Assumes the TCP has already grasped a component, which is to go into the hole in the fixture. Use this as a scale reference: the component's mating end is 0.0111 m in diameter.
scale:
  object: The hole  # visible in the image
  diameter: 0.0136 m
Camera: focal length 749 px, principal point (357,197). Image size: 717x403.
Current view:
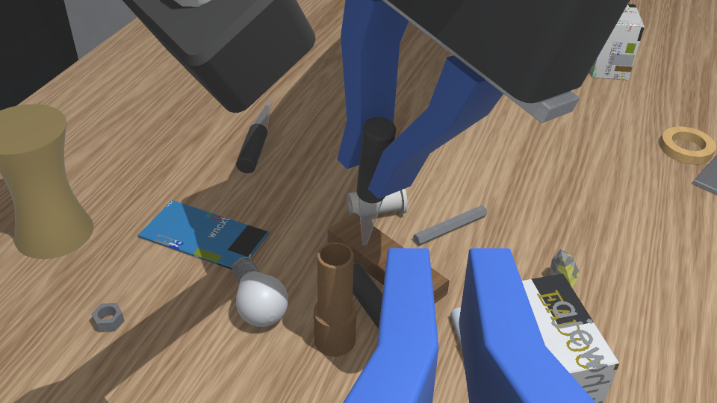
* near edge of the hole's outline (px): (335,265)
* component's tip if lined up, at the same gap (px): (335,252)
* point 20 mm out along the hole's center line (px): (335,220)
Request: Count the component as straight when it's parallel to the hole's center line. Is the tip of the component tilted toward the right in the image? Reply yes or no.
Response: no
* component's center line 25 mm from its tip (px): (369,209)
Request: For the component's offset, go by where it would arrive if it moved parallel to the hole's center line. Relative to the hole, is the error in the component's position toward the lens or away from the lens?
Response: Away from the lens
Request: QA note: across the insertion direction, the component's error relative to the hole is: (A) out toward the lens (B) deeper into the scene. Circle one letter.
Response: B
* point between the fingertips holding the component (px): (374,172)
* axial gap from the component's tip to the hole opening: 1.3 mm
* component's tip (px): (364,243)
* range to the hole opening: 32.9 cm
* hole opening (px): (335,254)
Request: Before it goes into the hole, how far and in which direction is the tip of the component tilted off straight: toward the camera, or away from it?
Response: 11° away from the camera
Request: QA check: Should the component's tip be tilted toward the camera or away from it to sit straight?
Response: The tip should be tilted 11° toward the camera.
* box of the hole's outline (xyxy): [320, 243, 350, 265]
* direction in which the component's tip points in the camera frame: [-0.07, 0.62, 0.78]
